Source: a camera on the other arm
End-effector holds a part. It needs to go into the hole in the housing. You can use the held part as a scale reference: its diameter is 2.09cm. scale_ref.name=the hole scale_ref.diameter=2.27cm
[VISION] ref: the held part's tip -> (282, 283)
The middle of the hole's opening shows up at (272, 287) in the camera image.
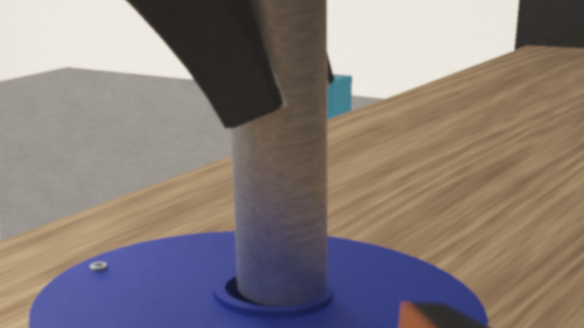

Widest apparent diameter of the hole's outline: 97 px
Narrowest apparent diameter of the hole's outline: 36 px
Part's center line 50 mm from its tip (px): (277, 75)
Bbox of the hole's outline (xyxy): [224, 270, 321, 306]
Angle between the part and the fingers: 27°
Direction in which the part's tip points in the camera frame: [0.09, 0.89, 0.44]
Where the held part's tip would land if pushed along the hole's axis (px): (282, 289)

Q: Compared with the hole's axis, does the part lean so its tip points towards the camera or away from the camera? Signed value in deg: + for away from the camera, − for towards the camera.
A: 7

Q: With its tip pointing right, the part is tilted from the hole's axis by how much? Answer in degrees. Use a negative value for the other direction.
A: 2

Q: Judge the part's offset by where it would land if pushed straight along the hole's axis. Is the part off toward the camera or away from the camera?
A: toward the camera
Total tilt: 7°
